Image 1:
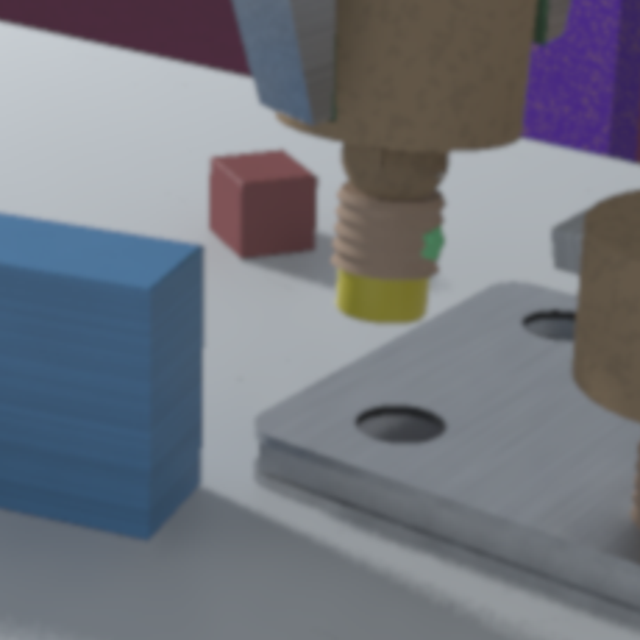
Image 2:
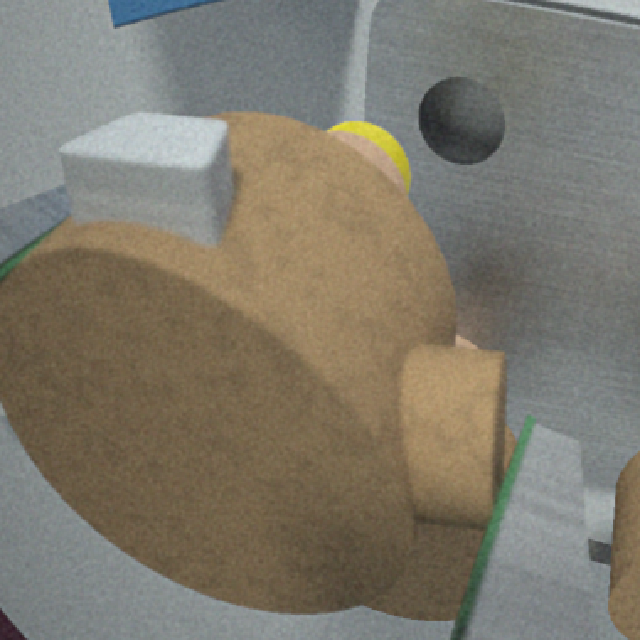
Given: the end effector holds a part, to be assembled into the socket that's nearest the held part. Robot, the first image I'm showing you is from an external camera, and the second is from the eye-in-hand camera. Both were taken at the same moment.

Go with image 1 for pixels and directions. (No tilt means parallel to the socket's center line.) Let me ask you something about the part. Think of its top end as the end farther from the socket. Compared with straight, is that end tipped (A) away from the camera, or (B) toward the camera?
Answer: A
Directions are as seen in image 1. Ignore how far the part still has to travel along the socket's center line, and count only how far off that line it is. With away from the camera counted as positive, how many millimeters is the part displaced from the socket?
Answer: -7.6 mm
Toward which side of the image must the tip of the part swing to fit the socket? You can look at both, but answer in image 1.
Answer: Right
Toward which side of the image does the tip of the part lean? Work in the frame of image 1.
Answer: Left
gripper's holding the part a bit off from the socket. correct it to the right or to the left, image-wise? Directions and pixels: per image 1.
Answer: to the right
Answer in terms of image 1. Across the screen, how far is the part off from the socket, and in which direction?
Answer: 4.7 mm to the left
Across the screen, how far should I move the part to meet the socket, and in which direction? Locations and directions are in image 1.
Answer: 4.7 mm to the right
